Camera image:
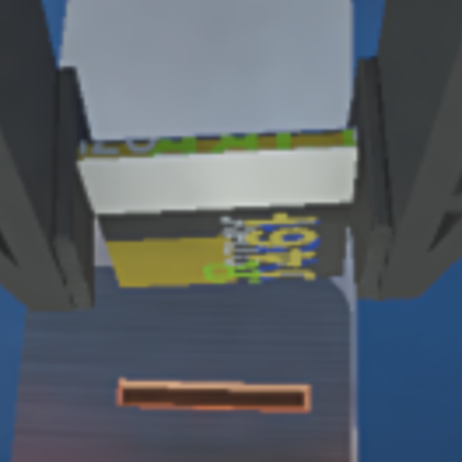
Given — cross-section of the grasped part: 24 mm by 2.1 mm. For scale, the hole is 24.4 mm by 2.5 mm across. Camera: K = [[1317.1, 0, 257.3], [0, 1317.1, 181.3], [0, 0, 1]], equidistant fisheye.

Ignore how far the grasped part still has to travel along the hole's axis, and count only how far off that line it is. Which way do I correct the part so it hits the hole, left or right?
left

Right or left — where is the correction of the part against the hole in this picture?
Left

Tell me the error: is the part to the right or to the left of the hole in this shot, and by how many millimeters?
To the right, 2.9 millimeters

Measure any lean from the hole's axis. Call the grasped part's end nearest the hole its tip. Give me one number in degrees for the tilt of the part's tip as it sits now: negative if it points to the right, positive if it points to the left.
-2.0°

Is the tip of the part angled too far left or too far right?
Too far right

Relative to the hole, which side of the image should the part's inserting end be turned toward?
Left

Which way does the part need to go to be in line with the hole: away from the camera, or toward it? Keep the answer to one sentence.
It needs to go toward the camera.

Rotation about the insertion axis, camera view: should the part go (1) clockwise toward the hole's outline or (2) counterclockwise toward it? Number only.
1

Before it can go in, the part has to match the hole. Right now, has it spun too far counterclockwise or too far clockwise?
counterclockwise

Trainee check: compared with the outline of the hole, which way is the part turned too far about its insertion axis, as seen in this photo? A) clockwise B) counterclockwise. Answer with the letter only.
B

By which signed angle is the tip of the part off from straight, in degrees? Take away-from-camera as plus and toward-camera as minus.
+3.9°
